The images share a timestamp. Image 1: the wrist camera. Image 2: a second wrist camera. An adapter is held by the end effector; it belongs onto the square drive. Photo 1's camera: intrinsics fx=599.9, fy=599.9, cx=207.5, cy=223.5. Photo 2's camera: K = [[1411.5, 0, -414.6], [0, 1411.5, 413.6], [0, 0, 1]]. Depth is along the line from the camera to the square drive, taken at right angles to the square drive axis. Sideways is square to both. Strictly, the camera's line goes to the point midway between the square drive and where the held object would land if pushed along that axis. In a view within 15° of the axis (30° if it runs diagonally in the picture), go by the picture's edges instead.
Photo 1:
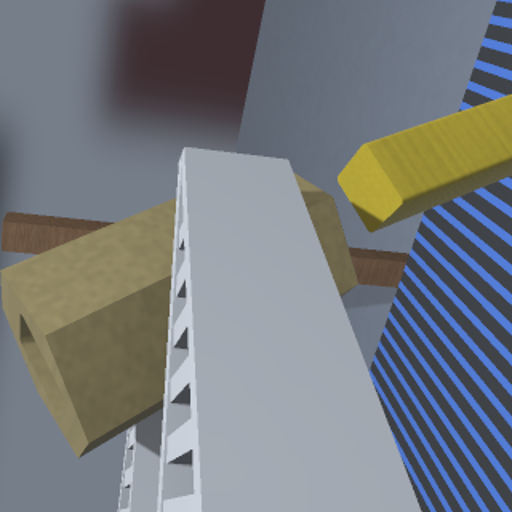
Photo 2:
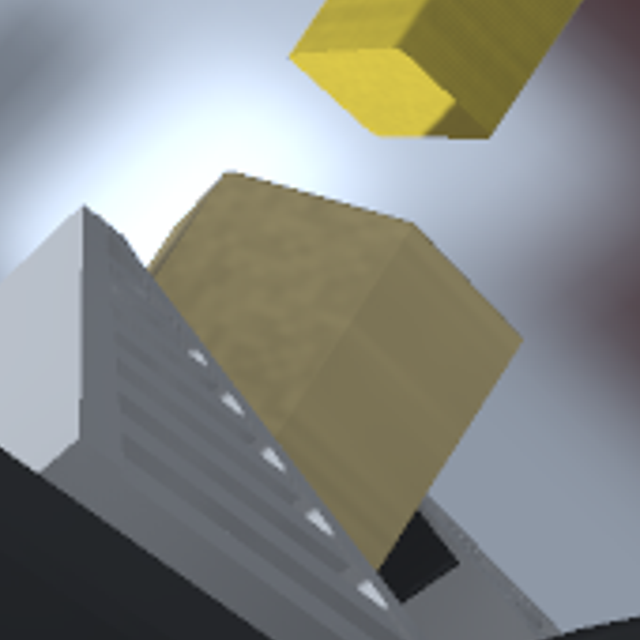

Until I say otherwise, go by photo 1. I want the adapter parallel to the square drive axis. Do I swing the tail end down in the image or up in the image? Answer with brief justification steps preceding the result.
Leading end at [297, 237]
30 mm back along its center line: [91, 341]
If it were straight, that would be at [78, 322]
The difference has a component of 21.4 px down in the image
At about 9.09 px/mm, that's 21.4 / 9.09 = 2.4 mm
Its tail end leans asin(2.4 / 30) = 5° that way, so its leading end points up in the image
So: Up
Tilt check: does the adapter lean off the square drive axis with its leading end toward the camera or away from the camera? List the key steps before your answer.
If it were straight, the adapter would be seen about 61° from end-on
It's seen about 56° from end-on
Its tail end leans 61 - 56 = 5° toward the camera, so its leading end points away from the camera
So: Away
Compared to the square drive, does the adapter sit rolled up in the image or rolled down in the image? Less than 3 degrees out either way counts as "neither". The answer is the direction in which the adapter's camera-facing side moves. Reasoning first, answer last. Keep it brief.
Across its leading end, its midline runs from [257, 180] to [339, 299]
Matched to the square drive, that would run from [257, 180] to [339, 299]
So it's rolled about 0°
So: neither
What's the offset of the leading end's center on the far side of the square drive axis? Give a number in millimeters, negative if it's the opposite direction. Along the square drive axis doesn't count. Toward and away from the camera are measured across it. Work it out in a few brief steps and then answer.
Photo 1: leading end at [297, 237], square drive at [367, 189]
Photo 2: leading end at [336, 275], square drive at [386, 95]
Let g be the gap along the axis, d the offset away from photo 1's camera, and s the offset downward in photo 1
s ≈ 2.6 mm
In photo 1 it looks 10.5 mm out along the axis: 0.8 g + 0.6 d - 0.01 s = 10.5
In photo 2 it looks 3.5 mm across the axis (right is positive): 0.59 d + 0.81 s = 3.5
Solving: g = 11.4 mm, d = 2.4 mm
So: 2.4
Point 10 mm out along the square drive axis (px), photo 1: [307, 212]
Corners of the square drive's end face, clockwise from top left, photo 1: [364, 141], [404, 202], [370, 234], [335, 178]
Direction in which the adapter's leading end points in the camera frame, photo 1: [0.81, -0.37, 0.46]
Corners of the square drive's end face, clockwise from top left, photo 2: [284, 54], [398, 47], [495, 139], [375, 137]
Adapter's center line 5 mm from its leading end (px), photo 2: [294, 340]
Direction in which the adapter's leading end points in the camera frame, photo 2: [0.57, -0.82, 0.08]
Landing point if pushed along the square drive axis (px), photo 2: [439, 122]
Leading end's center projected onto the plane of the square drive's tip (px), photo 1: [365, 211]
